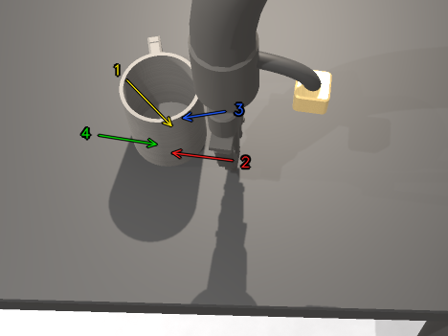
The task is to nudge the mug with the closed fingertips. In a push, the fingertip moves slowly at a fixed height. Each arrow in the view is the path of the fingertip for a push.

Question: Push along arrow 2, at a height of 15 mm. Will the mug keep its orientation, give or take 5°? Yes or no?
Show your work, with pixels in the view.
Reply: The push goes from [232, 160] to [172, 152].
In the view, it goes mostly left.
The center of mass is at [165, 108]. Projected to the push's height, it's at [167, 120].
The push's line passes below the center of mass.
Pushing left, below the center of mass, turns it clockwise.
Answer: No
